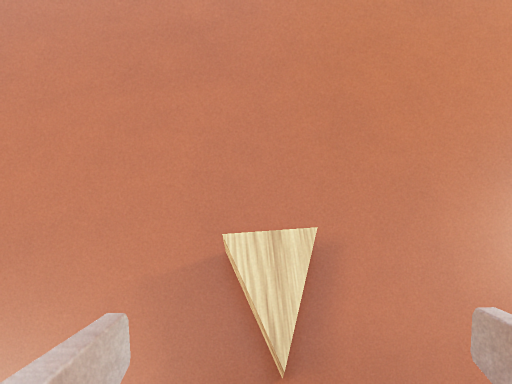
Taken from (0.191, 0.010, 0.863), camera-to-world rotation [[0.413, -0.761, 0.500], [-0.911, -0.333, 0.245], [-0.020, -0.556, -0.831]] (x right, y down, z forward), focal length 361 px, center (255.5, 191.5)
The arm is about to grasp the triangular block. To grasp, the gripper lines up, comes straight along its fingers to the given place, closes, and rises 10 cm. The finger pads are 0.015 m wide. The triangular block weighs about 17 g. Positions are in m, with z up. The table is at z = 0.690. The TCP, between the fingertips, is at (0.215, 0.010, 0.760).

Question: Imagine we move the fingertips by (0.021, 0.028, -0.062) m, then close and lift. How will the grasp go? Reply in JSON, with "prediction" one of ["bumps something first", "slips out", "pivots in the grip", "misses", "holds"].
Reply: {"prediction": "holds"}

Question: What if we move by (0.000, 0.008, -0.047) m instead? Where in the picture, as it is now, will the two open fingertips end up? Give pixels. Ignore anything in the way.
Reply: (149, 355) and (390, 351)

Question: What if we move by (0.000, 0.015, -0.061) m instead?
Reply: (145, 354) and (365, 351)
